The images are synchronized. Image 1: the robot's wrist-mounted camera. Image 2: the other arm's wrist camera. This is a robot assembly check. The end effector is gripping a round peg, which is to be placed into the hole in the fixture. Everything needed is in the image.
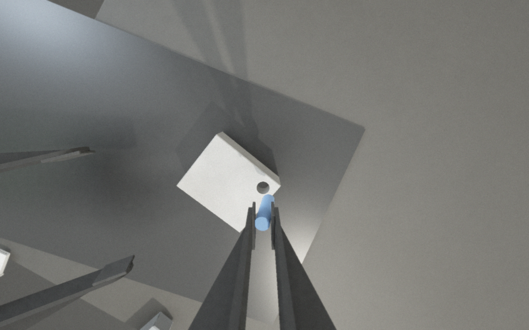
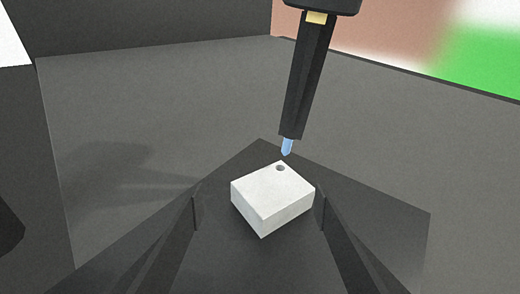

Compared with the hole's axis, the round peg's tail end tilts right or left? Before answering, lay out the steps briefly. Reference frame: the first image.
Tip at (269, 196)
30 mm back along its center line: (264, 215)
If it were straight, that would be at (270, 212)
The difference has a component of 5.9 px left
At about 1.49 px/mm, that's 5.9 / 1.49 = 4.0 mm
Its tail end leans asin(4.0 / 30) = 8° that way, so its tip points right
Final answer: Left
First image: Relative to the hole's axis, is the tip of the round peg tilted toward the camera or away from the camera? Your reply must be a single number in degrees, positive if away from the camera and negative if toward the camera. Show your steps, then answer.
Tip at (269, 196)
30 mm back along its center line: (264, 215)
If it were straight, that would be at (270, 212)
The difference has a component of 3.1 px away from the camera
At about 1.39 px/mm, that's 3.1 / 1.39 = 2.2 mm
Its tail end leans asin(2.2 / 30) = 4° that way, so its tip points toward the camera
Final answer: -4
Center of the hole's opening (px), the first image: (263, 187)
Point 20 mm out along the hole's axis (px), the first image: (262, 195)
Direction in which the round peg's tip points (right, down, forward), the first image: [0.13, -0.29, 0.95]
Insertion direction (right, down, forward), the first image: [0.00, -0.22, 0.98]
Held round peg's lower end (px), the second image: (284, 155)
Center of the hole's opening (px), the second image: (280, 167)
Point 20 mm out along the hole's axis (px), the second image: (282, 153)
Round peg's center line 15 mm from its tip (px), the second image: (286, 145)
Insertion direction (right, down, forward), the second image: [-0.05, 0.81, 0.58]
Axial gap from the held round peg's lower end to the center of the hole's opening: 15.3 mm
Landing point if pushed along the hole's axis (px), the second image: (283, 165)
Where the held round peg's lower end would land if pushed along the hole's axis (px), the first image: (268, 190)
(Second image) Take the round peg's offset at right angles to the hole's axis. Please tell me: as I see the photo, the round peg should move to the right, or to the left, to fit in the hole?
To the left
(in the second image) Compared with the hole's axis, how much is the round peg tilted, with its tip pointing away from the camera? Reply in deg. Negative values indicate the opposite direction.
8
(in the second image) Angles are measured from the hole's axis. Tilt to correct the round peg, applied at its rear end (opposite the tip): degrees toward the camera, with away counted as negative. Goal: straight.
-8°
